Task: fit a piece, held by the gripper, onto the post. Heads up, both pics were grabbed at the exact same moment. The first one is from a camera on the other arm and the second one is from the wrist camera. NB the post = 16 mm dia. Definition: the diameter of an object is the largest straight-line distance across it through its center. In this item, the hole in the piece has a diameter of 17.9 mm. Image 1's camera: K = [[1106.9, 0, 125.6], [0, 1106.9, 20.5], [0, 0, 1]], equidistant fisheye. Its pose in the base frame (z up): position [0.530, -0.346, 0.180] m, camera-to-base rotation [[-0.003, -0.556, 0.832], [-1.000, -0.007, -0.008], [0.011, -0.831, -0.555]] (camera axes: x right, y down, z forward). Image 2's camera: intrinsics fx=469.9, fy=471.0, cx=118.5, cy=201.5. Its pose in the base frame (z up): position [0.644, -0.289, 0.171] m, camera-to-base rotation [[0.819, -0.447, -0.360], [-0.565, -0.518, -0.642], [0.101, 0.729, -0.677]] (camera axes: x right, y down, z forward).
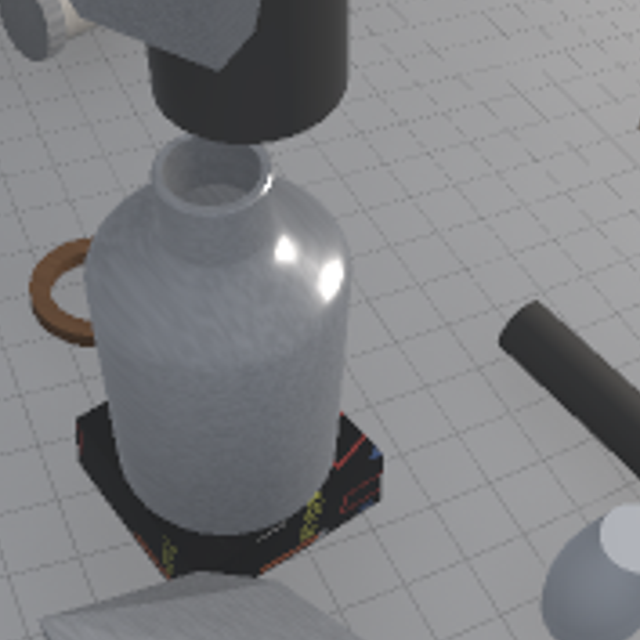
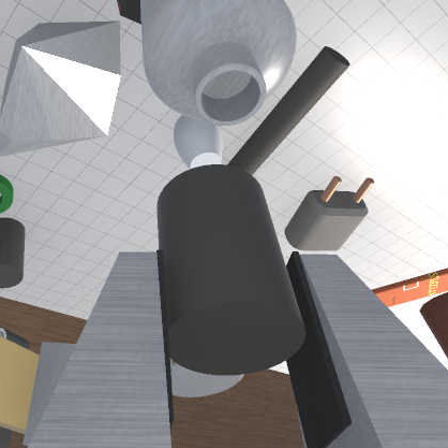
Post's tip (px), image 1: [211, 169]
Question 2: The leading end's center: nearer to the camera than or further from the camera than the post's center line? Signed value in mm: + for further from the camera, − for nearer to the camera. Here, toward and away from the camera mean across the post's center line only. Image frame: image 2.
7.4
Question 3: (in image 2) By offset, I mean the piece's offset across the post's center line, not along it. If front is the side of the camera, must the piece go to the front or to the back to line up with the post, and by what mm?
To the front, 7.4 mm.
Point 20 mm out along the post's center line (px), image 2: [246, 152]
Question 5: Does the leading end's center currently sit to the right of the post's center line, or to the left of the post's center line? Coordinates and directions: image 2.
Left
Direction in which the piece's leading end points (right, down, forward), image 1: [0.12, 0.79, 0.60]
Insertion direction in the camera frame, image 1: [0.10, 0.79, 0.61]
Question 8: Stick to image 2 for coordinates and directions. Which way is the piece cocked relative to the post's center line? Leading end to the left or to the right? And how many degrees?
0.0°
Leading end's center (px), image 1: [249, 78]
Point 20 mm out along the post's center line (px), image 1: [203, 50]
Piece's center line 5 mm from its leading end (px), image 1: [247, 42]
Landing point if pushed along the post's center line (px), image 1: [253, 228]
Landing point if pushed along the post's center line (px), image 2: [197, 133]
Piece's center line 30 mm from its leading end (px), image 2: [232, 337]
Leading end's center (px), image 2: [209, 205]
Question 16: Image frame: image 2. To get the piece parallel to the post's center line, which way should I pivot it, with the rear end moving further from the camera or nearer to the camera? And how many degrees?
Further, 1.5°
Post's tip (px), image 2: [230, 97]
